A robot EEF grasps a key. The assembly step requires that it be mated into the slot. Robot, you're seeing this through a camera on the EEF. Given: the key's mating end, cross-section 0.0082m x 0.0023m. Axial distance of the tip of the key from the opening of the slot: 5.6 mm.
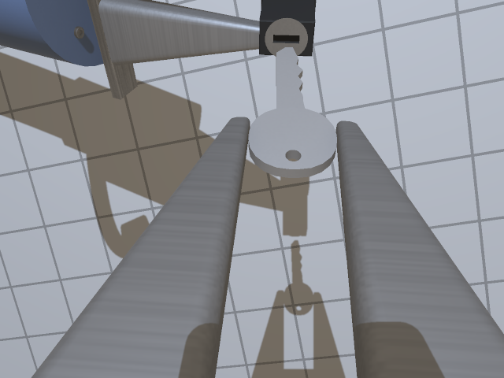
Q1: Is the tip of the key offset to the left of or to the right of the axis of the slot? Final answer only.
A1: Right
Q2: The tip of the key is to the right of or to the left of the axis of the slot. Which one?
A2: Right
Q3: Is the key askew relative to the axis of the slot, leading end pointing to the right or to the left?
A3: Left
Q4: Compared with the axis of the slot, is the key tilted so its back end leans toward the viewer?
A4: No
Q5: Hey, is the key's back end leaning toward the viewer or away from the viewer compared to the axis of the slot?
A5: Away
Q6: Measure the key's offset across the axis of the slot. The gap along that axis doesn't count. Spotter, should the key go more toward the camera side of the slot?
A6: Yes
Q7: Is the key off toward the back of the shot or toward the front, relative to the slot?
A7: Toward the back
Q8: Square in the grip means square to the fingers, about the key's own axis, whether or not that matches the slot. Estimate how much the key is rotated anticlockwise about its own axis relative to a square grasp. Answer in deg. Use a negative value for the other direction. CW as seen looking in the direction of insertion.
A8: 0
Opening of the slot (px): (286, 39)
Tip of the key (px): (288, 50)
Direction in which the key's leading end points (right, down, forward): [0.03, -0.77, 0.63]
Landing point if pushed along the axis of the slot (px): (289, 42)
